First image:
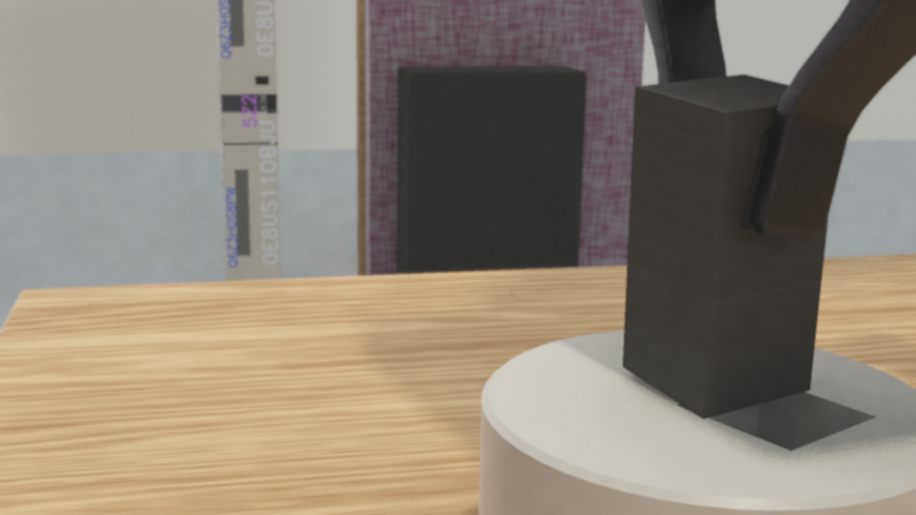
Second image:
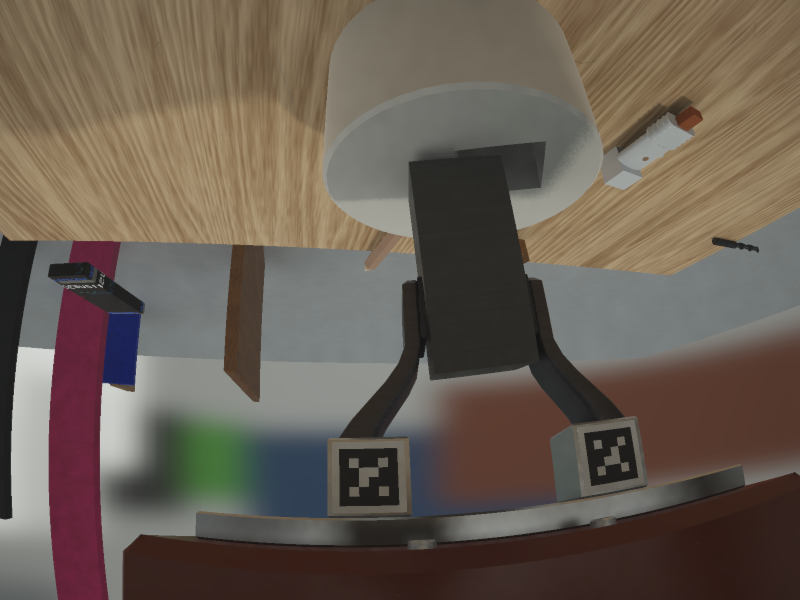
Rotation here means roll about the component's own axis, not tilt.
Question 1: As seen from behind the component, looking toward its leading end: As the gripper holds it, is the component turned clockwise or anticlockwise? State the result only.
anticlockwise

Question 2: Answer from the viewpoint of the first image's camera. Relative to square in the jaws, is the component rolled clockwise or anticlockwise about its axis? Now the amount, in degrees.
anticlockwise, 2°
